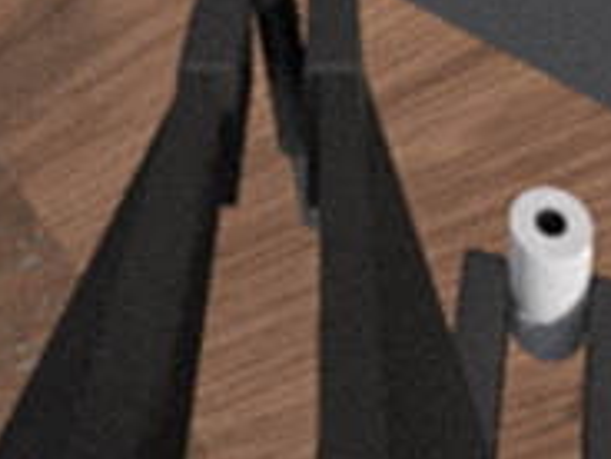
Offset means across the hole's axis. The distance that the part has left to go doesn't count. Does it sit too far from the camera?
No.

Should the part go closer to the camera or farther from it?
Farther

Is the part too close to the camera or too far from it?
Too close

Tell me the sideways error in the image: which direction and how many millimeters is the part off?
Left, 33 mm

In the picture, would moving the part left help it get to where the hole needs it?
No

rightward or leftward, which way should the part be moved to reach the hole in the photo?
rightward

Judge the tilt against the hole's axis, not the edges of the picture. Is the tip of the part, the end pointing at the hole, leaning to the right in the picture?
Yes

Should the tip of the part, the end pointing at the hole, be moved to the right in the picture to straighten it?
No

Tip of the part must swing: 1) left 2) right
1

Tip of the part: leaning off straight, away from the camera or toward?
Toward
